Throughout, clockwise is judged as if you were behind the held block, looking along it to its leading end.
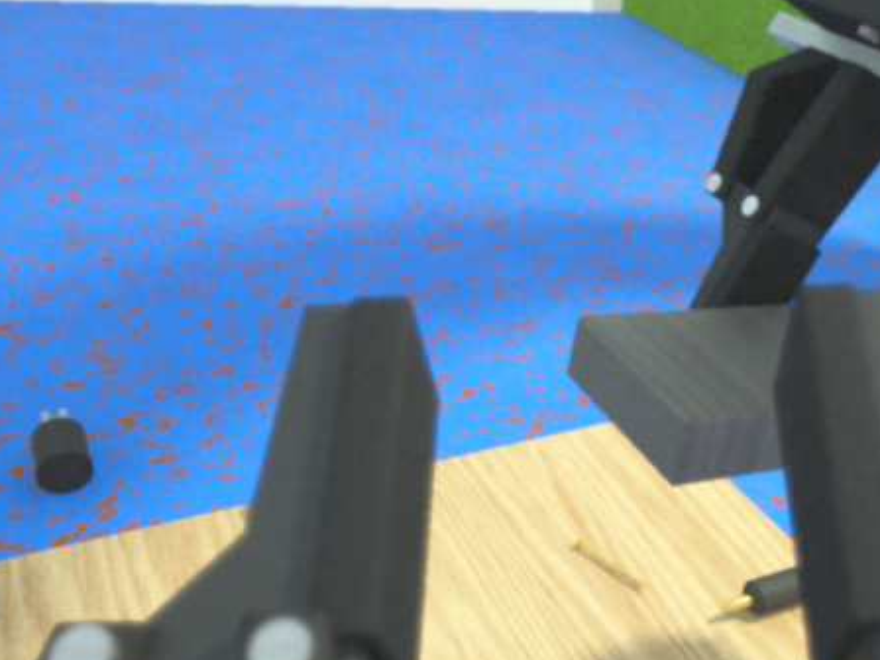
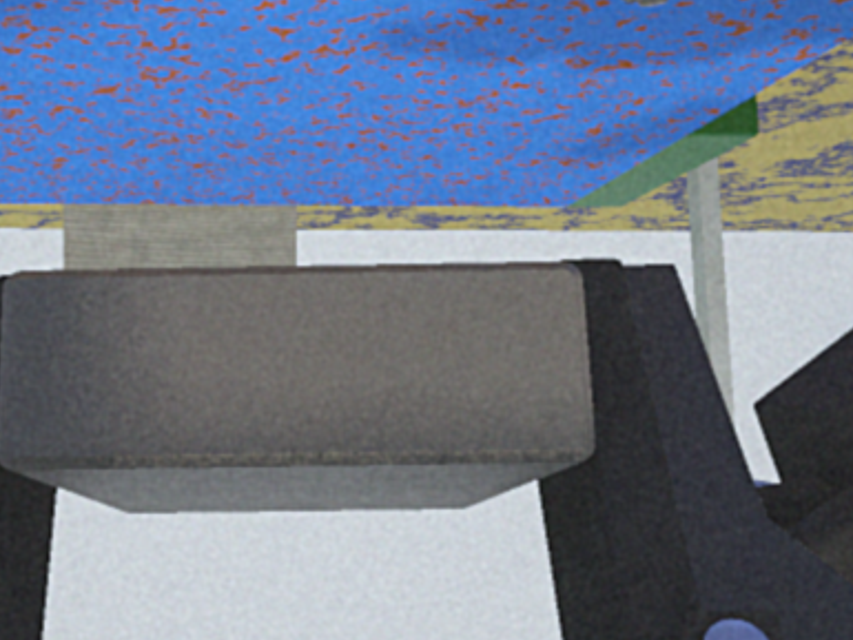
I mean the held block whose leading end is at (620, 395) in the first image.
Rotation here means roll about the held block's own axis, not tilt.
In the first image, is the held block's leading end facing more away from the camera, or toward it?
toward
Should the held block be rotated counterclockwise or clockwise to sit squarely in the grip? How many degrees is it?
1 degree counterclockwise
